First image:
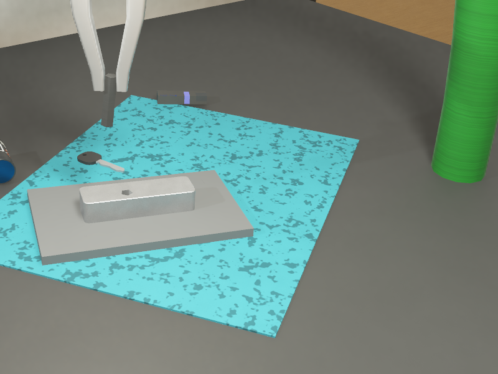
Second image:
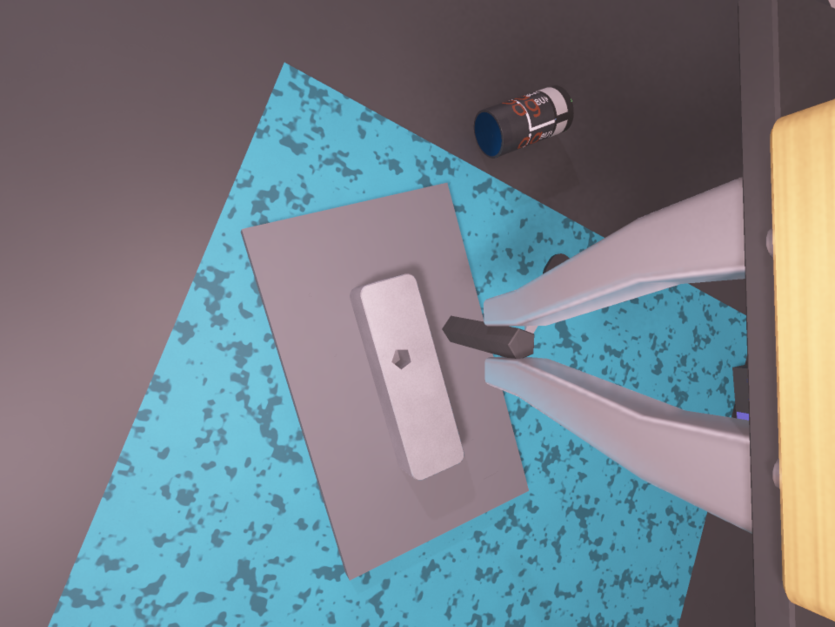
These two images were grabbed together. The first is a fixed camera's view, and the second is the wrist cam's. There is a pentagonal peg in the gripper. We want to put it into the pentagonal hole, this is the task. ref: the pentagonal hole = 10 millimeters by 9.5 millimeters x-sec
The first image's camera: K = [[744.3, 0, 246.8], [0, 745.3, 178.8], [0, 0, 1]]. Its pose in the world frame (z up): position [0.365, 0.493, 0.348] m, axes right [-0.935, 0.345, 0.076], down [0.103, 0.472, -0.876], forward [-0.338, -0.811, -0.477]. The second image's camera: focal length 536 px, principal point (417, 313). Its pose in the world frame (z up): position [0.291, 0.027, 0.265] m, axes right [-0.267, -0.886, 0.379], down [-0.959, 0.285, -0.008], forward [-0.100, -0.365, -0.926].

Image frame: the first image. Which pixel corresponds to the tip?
(107, 125)

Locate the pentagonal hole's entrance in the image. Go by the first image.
(126, 192)

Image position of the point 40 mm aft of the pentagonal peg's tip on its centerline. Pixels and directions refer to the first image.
(111, 78)

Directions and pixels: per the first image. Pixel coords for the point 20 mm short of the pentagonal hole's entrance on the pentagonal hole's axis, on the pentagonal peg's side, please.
(126, 171)

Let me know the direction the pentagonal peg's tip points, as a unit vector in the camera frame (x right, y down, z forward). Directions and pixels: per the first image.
[-0.16, 0.88, 0.44]

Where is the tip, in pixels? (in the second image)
(453, 328)

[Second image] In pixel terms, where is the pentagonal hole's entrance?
(401, 358)

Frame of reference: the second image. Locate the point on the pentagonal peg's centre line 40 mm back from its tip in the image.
(518, 343)

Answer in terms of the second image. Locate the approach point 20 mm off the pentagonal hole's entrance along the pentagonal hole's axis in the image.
(417, 361)

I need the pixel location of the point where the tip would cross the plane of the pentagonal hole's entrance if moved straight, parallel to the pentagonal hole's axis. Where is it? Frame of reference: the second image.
(393, 326)

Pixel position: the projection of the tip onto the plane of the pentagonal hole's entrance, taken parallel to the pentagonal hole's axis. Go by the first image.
(108, 194)

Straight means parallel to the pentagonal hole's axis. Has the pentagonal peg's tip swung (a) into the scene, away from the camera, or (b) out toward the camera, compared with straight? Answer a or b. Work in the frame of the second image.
b

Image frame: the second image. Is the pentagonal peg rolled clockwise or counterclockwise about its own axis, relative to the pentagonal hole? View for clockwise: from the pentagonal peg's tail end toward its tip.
Clockwise

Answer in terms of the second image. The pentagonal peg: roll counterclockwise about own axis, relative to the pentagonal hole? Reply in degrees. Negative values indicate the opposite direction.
-16

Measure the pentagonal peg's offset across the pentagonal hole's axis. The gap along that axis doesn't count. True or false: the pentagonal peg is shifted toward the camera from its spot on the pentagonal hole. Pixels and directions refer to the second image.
True

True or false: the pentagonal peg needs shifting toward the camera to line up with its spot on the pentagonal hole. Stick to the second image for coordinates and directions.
False

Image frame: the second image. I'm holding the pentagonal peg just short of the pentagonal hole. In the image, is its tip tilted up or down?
Up

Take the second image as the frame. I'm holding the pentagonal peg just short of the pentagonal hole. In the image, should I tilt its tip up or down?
Down
